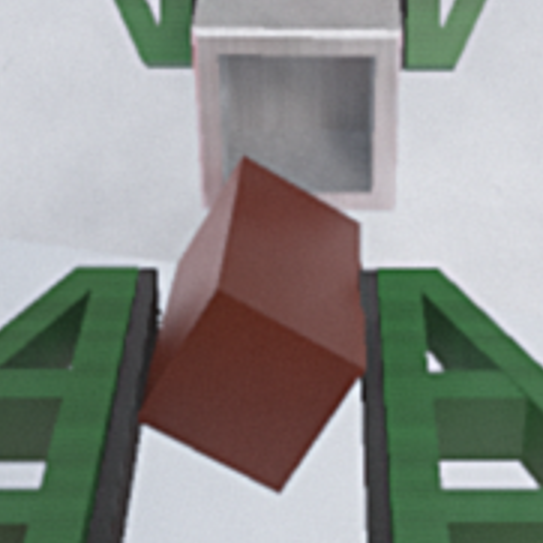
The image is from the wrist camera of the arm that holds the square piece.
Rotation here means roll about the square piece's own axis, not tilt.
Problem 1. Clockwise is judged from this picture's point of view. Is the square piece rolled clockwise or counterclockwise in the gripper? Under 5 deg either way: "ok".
Clockwise
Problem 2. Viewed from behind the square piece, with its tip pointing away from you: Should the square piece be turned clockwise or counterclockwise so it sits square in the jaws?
Counterclockwise
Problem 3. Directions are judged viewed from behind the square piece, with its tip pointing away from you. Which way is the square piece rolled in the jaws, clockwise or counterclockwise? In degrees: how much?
Clockwise, 31 deg
